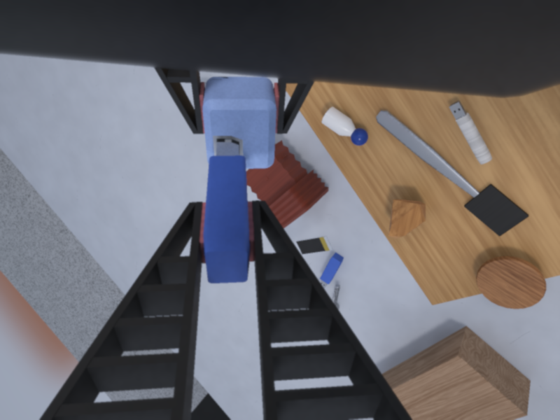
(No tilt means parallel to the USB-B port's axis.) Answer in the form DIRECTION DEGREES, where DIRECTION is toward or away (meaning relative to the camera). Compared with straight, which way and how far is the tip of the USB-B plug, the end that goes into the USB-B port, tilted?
away 3
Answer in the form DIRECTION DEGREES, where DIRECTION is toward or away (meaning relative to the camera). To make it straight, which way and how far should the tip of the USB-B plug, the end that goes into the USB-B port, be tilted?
toward 3
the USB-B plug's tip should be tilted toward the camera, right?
yes
